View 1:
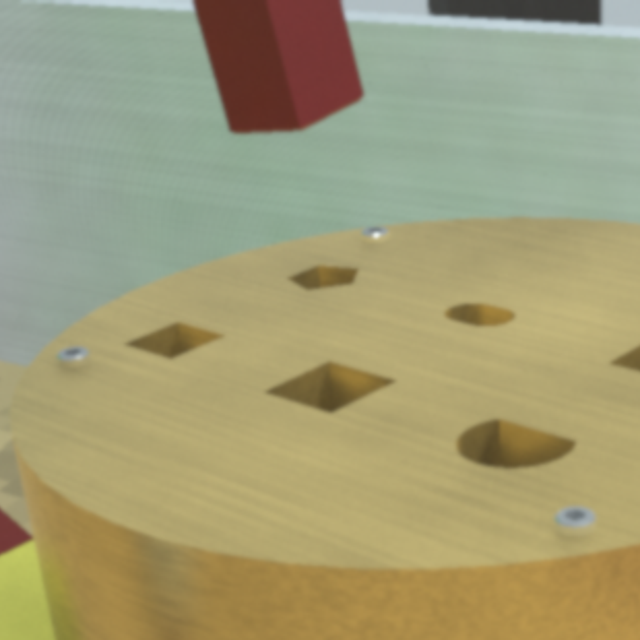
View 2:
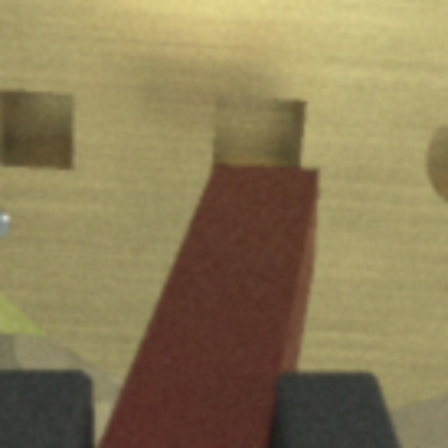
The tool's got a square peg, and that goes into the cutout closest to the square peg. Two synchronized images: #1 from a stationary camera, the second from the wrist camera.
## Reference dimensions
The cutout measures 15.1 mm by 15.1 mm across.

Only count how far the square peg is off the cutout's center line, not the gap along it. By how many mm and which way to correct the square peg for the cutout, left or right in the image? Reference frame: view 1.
0.8 mm right
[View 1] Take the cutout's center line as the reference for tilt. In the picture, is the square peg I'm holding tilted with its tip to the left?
No
